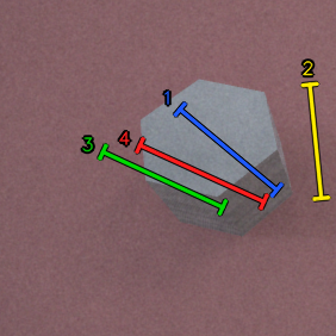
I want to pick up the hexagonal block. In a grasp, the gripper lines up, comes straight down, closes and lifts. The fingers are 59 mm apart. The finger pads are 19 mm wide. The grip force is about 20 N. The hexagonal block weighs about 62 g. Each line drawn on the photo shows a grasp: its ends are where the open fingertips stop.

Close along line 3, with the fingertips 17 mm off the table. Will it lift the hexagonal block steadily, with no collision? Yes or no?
No
